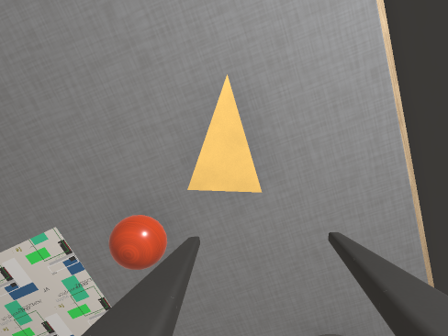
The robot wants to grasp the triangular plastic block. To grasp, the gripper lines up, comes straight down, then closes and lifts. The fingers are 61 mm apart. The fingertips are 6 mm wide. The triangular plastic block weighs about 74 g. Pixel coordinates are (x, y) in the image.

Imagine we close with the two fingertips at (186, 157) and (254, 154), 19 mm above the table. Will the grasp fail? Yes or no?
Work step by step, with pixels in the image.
Way in: clear.
The fingers overlap it by 6 mm from their tips.
Width at the pads: 47 mm
Once gripped, the pads press on it about 20° from head-on.
Weight: about 74 g
Center of mass: (226, 153), 1 mm horizontally from the middle of where it's gripped
The pads can hold that.
Answer: No
